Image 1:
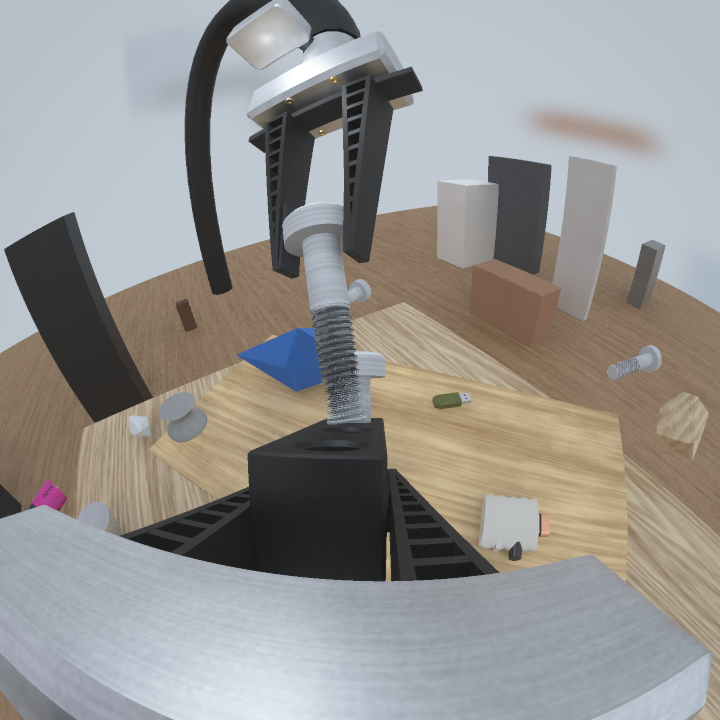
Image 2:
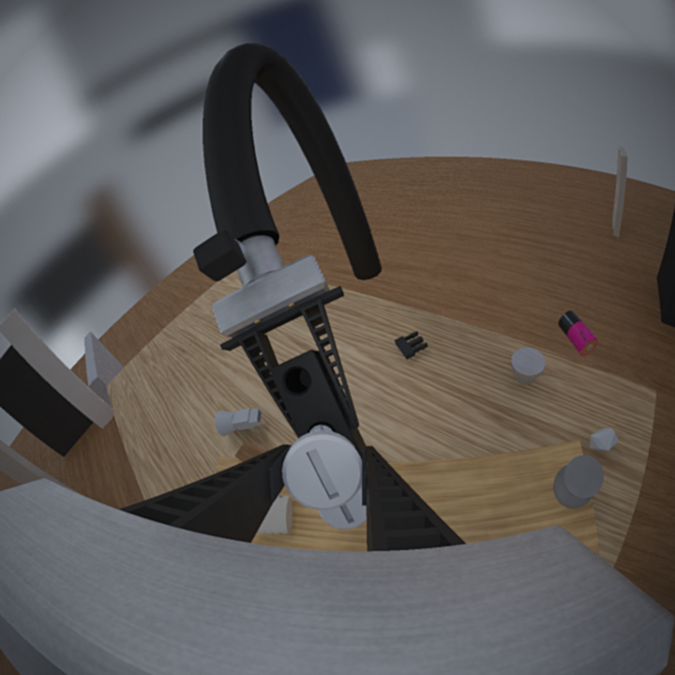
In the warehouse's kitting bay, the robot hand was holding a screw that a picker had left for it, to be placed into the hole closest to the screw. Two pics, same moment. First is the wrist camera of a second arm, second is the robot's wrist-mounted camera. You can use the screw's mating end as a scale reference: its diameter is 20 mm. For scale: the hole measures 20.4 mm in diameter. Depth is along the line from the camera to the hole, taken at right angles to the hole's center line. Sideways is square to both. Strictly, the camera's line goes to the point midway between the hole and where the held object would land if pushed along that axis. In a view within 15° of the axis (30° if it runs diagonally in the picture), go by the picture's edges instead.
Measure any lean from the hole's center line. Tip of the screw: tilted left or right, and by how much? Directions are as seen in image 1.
Right by 9°
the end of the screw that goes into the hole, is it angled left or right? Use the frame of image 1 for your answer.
right
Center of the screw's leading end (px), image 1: (347, 421)
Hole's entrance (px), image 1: (347, 429)
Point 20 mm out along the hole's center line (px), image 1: (347, 387)
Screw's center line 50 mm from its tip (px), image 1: (331, 318)
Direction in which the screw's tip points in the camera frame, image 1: [0.16, 0.98, -0.10]
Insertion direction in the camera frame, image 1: [0.00, 0.99, -0.10]
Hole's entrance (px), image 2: (322, 435)
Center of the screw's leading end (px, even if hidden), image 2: (321, 436)
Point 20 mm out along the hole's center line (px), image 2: (318, 442)
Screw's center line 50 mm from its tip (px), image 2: (321, 450)
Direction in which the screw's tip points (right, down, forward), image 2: [-0.06, 0.15, 0.99]
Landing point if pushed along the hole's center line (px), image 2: (321, 435)
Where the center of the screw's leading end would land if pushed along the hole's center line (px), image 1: (347, 429)
